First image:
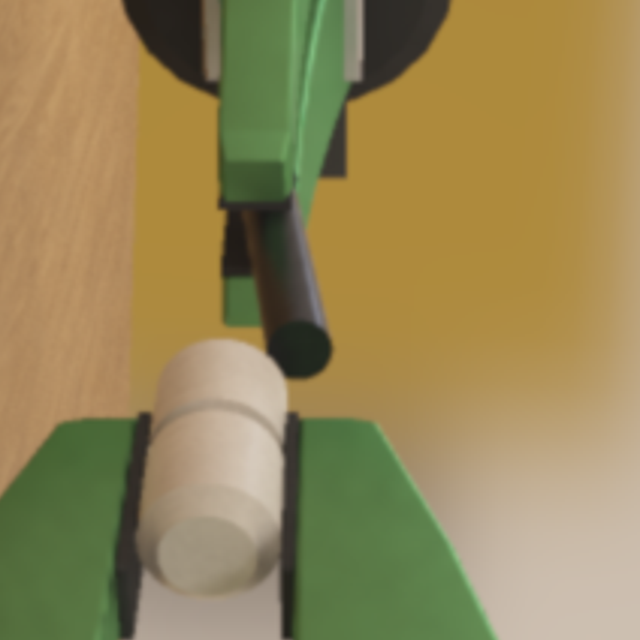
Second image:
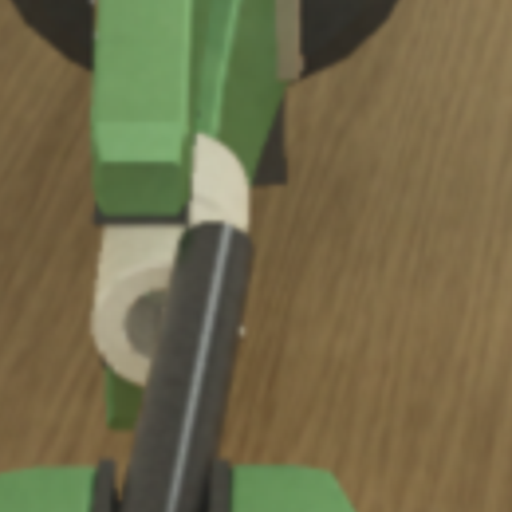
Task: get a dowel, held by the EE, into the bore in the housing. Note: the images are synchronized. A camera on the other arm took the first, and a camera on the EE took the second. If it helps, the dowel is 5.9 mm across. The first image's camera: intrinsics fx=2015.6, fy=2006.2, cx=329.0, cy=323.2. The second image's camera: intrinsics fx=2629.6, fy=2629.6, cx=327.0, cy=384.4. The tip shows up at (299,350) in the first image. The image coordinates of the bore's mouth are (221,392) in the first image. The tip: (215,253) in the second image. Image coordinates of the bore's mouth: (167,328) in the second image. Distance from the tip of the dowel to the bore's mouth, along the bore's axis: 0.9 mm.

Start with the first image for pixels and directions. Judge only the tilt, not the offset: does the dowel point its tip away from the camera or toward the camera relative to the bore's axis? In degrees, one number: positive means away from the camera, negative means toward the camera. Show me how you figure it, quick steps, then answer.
Tip at (299,350)
30 mm back along its center line: (273,222)
If it were straight, that would be at (303,196)
The difference has a component of 25.7 px away from the camera
At about 8.83 px/mm, that's 25.7 / 8.83 = 2.9 mm
Its back end leans asin(2.9 / 30) = 6° that way, so its tip points toward the camera
=> -6
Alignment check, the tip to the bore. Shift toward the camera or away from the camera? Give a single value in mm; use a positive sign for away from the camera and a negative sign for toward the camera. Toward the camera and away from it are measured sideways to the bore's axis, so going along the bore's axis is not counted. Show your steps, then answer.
The first image: tip at (299,350), bore at (221,392)
The second image: tip at (215,253), bore at (167,328)
Let g be the gap along the axis, d the offset away from the first image's camera, and s the offset to the right in the first image
s ≈ 6.6 mm
In the first image it looks 4.2 mm out along the axis: 0.54 g - 0.84 d + 0.03 s = 4.2
In the second image it looks 3.1 mm across the axis (right is positive): -0.99 d - 0.17 s = 3.1
Solving: g = 0.8 mm, d = -4.3 mm
=> 4.3
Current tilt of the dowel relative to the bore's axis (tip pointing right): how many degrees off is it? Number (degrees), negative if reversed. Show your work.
Tip at (299,350)
30 mm back along its center line: (273,222)
If it were straight, that would be at (303,196)
The difference has a component of 27.9 px left
At about 9.95 px/mm, that's 27.9 / 9.95 = 2.8 mm
Its back end leans asin(2.8 / 30) = 5° that way, so its tip points right
=> 5
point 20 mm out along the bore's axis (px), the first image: (231,282)
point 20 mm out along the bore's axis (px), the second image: (155,474)
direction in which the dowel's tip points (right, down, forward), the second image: [0.08, -0.60, 0.79]
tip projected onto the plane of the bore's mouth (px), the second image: (215,247)
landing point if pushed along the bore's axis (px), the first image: (299,355)
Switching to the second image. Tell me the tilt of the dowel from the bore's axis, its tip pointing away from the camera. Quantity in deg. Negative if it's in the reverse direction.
-6
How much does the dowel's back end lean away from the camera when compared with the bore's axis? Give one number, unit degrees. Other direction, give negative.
6
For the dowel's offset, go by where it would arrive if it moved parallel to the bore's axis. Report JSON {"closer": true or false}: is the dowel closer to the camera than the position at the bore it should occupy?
{"closer": true}
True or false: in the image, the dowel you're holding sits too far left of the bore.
False
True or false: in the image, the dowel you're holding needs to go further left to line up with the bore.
True
